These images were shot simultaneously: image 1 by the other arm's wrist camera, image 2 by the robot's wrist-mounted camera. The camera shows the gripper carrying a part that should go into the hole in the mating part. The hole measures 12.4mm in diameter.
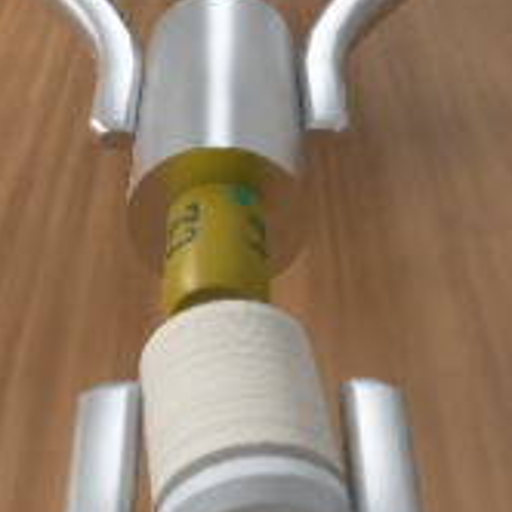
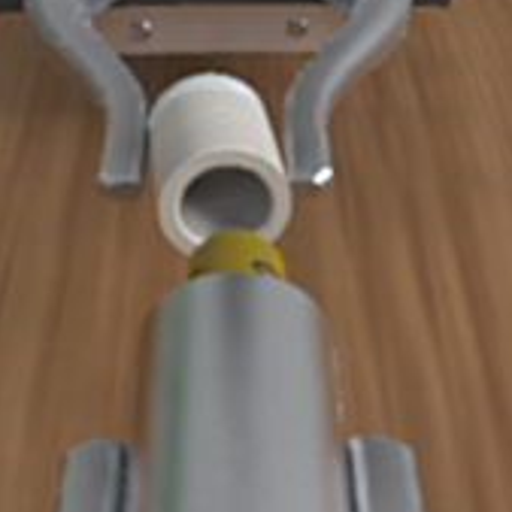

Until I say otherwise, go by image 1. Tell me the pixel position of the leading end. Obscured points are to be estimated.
(216, 319)

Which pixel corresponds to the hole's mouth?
(226, 365)

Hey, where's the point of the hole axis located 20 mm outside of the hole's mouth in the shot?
(205, 247)

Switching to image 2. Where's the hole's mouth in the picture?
(225, 207)

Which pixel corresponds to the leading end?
(234, 261)

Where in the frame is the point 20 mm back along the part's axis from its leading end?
(235, 365)

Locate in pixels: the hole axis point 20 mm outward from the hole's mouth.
(246, 299)

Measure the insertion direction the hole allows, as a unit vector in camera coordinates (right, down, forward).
[-0.13, -0.69, 0.71]

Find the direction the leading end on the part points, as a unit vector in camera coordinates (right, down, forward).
[-0.01, -0.69, 0.72]

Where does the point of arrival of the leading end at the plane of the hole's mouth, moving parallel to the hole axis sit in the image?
(225, 220)

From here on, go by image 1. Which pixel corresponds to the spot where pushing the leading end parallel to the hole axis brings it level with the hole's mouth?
(226, 379)

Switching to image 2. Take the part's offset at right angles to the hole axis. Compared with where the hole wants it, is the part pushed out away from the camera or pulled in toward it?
Pushed out

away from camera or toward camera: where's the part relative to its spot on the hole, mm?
away from camera, 2.0 mm

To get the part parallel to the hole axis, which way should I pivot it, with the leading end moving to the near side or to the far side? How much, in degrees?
1° to the near side

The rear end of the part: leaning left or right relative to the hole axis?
Left

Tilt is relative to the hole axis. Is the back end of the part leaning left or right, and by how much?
Left, 7°
